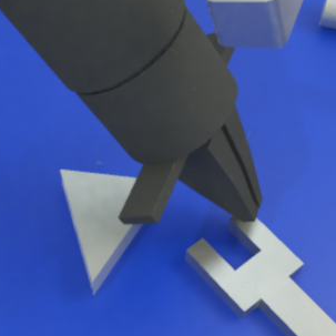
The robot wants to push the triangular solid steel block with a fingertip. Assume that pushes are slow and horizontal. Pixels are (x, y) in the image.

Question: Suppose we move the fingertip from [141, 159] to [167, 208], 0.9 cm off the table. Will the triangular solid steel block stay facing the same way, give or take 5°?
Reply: No.

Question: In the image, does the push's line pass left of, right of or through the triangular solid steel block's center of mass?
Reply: Right of it

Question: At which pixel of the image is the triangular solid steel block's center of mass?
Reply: [105, 216]

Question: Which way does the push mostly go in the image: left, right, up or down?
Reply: down
